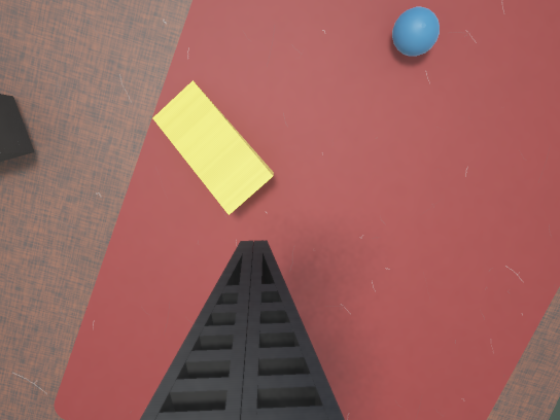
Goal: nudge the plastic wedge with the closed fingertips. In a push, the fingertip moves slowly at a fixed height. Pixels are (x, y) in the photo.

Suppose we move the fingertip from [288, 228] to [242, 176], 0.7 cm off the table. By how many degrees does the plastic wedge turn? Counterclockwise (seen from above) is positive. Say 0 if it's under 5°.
0
